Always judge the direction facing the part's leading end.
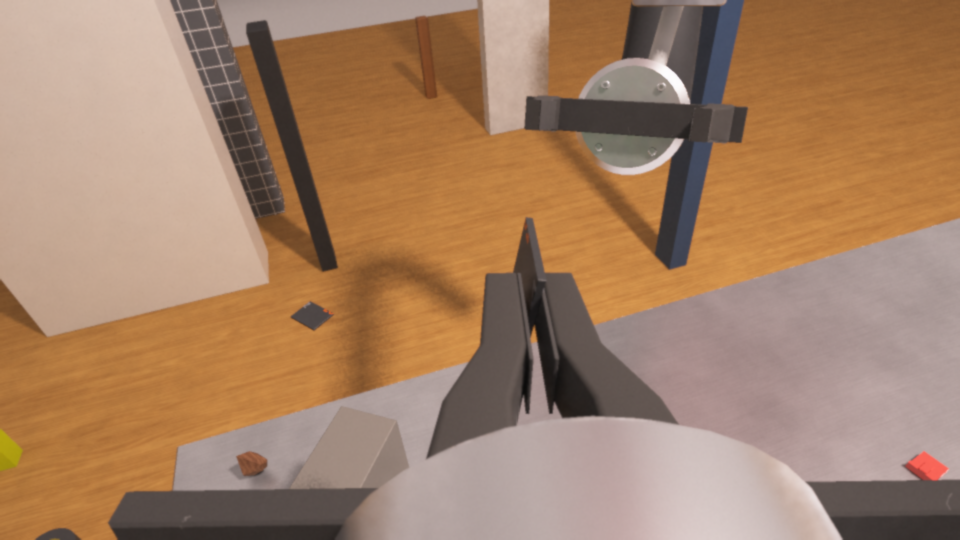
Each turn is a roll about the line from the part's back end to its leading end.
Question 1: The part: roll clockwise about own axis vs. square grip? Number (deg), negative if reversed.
-9
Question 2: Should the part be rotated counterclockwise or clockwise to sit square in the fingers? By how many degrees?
Clockwise, 9 degrees
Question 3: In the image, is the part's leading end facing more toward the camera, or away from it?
Away
